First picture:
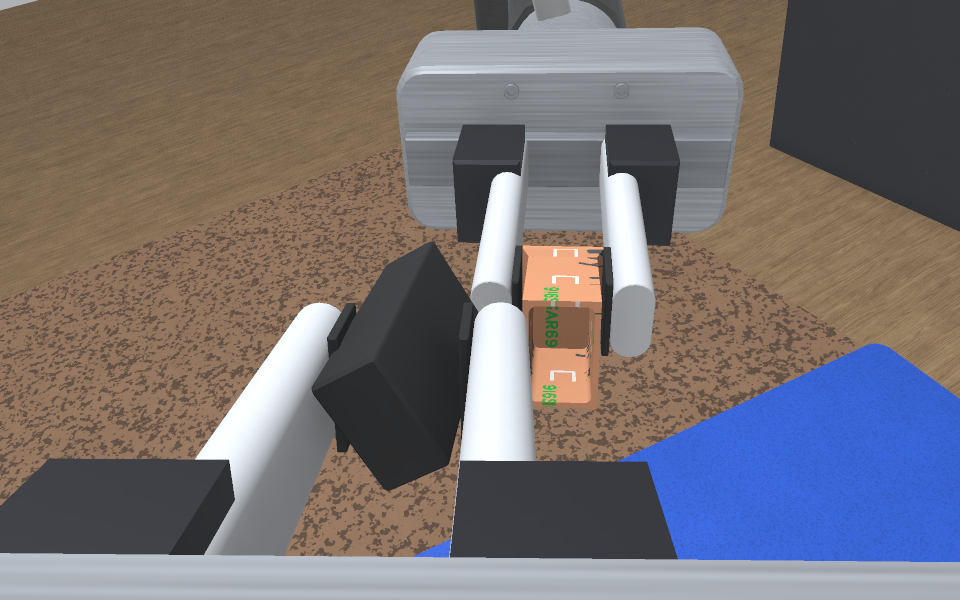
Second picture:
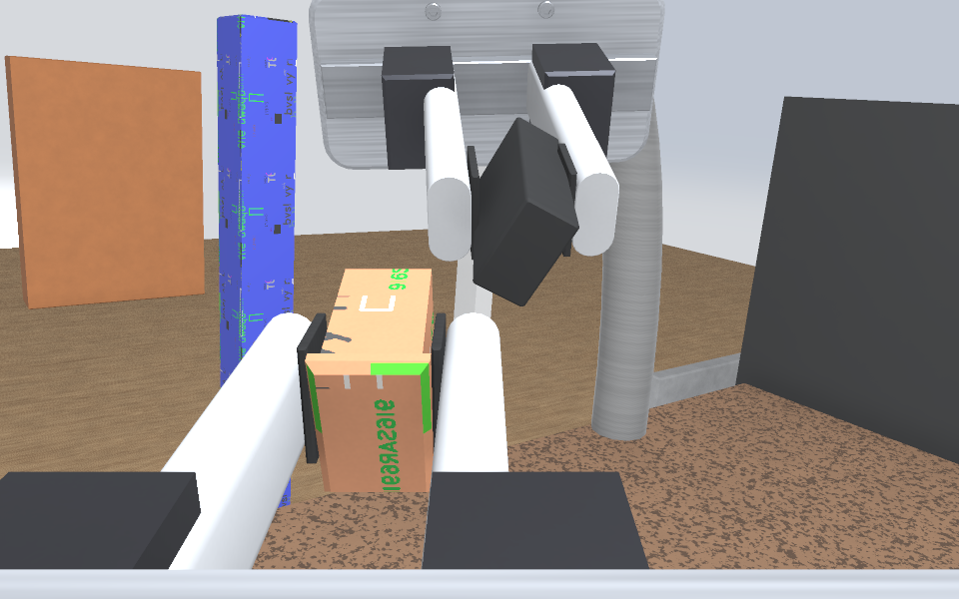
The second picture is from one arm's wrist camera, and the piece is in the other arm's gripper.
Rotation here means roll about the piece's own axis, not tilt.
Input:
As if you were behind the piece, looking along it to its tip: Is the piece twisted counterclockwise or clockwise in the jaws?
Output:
counterclockwise
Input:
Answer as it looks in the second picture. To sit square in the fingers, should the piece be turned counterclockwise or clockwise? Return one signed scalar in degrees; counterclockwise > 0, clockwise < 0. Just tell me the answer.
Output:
30
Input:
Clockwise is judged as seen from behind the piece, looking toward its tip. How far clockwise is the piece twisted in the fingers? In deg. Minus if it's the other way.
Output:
-30
